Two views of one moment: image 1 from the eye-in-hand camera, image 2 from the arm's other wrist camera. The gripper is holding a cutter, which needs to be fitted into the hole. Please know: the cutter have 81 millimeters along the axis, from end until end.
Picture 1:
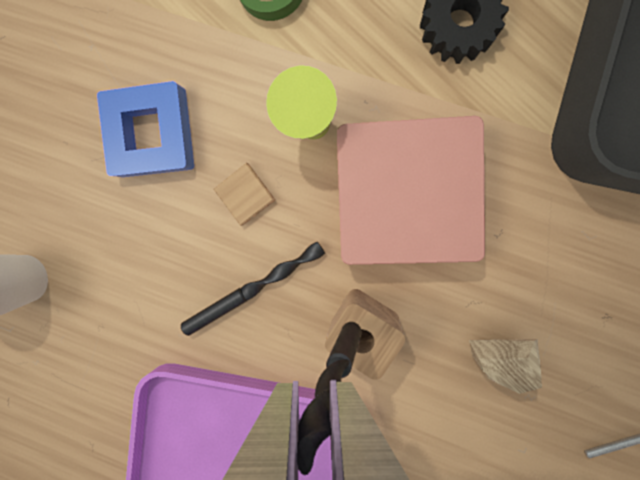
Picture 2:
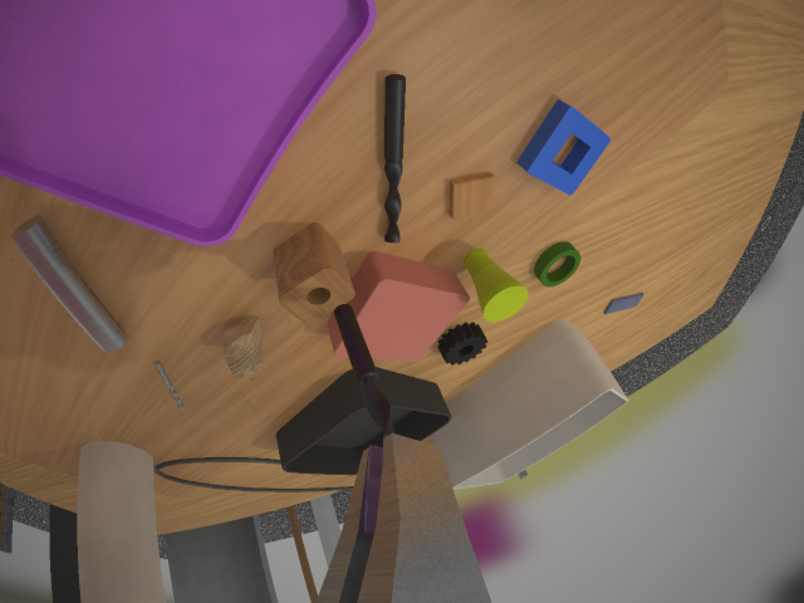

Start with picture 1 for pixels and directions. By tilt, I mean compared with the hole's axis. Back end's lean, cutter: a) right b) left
b

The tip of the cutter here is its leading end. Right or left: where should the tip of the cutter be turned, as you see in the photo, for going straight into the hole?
left

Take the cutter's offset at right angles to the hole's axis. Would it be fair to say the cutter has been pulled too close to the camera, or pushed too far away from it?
pulled
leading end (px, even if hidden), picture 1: (351, 330)
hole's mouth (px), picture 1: (362, 341)
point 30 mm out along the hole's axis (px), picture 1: (361, 370)
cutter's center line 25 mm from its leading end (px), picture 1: (343, 353)
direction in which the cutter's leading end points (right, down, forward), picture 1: [0.19, -0.08, 0.98]
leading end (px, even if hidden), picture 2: (342, 309)
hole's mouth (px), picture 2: (318, 296)
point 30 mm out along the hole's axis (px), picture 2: (333, 353)
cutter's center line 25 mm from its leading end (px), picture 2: (359, 356)
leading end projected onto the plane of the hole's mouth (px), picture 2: (337, 293)
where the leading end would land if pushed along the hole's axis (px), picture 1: (352, 323)
